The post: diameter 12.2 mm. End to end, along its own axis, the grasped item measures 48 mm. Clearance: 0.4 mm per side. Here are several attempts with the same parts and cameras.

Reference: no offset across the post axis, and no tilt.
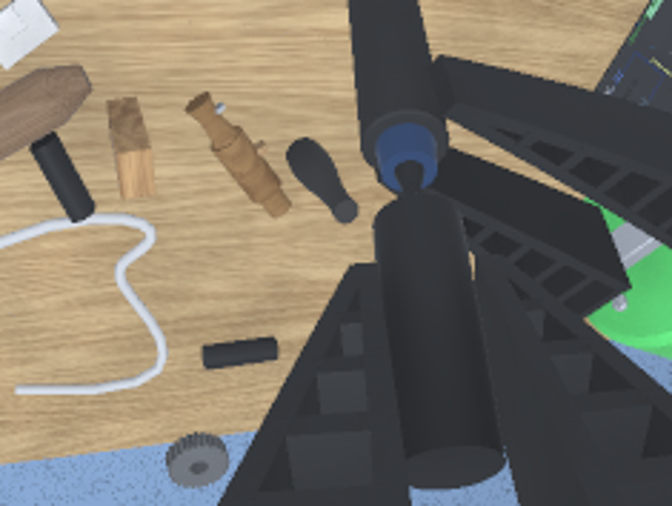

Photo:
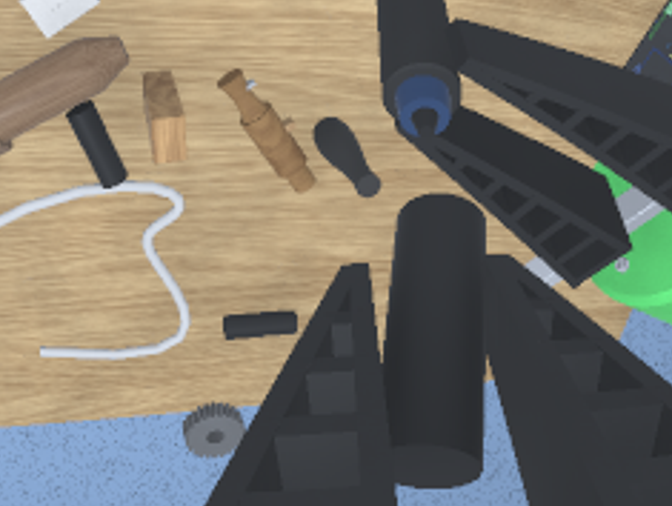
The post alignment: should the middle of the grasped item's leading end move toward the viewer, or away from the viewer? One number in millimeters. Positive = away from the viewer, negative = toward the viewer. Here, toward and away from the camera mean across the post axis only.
2.6
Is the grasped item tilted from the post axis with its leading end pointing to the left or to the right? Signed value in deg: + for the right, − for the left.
7
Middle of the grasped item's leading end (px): (441, 223)
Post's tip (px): (426, 132)
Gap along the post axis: 28.4 mm

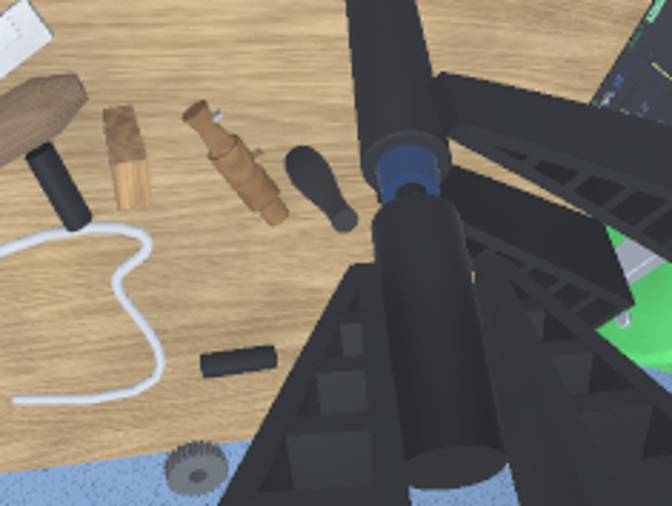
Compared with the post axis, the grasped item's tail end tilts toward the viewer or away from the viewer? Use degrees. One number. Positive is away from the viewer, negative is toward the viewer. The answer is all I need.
0
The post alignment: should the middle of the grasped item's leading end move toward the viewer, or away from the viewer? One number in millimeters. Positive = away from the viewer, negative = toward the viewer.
0.2
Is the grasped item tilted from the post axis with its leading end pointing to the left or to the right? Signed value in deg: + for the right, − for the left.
0
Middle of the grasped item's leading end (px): (415, 223)
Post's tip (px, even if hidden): (414, 213)
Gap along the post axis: 2.9 mm

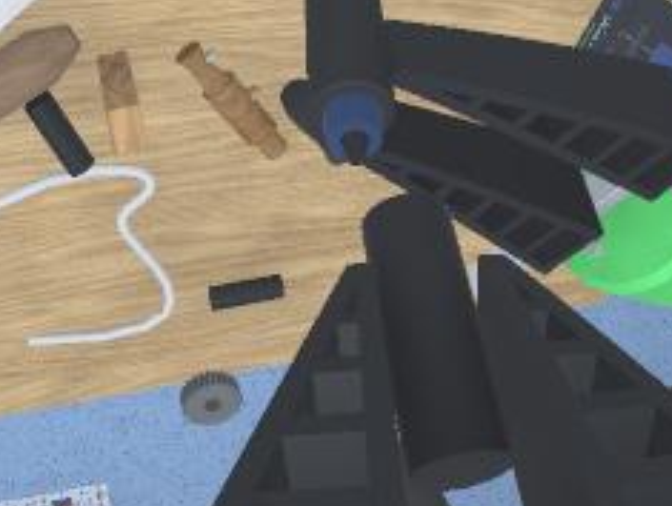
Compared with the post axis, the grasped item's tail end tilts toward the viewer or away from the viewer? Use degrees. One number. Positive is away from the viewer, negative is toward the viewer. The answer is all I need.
-3
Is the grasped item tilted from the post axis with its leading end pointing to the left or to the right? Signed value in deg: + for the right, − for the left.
-5
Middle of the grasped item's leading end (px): (405, 222)
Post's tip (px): (356, 159)
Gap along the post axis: 15.9 mm

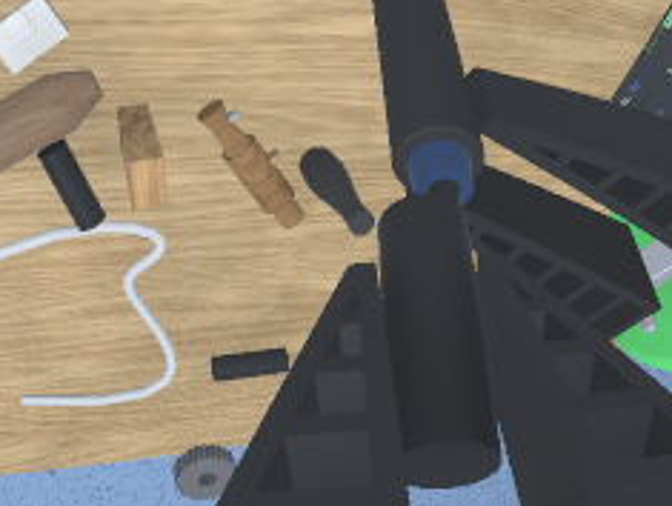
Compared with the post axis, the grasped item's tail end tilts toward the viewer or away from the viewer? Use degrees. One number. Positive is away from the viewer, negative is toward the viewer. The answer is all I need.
-1
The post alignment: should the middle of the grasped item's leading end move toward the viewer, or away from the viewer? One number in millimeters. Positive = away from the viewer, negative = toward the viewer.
-2.5
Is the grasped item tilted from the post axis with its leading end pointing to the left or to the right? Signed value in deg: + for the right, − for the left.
1
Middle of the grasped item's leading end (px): (422, 225)
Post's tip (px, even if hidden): (447, 210)
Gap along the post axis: 0.4 mm

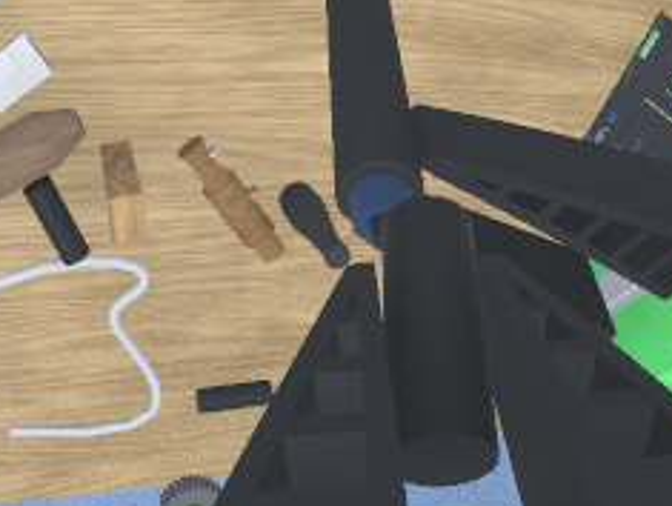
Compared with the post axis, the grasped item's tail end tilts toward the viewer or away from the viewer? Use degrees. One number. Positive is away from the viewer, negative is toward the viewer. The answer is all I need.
-2
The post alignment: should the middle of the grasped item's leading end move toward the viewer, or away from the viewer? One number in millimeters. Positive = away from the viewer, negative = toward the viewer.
3.8
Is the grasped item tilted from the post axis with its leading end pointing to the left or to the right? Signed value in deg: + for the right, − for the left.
4
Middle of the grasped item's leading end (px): (426, 227)
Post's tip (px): (385, 241)
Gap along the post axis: 1.4 mm

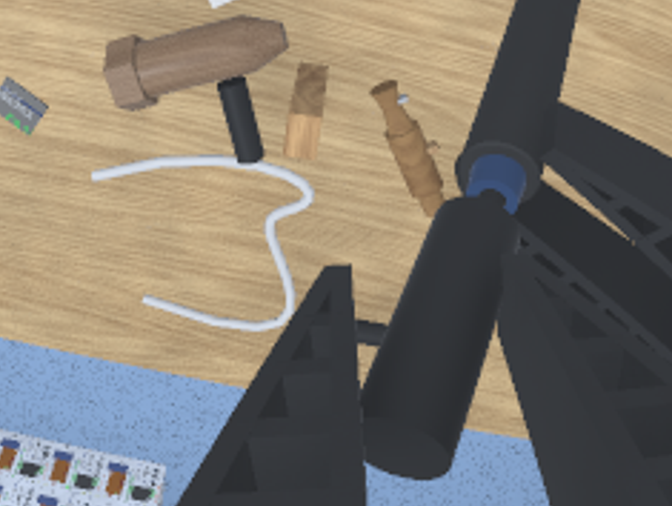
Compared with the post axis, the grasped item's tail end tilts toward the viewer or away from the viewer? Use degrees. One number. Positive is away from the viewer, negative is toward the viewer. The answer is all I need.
-3
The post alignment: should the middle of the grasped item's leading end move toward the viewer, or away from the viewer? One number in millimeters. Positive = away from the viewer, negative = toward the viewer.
8.1
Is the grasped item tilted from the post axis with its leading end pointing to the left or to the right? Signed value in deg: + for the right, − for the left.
2
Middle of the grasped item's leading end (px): (477, 229)
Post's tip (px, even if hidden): (487, 216)
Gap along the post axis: 11.8 mm
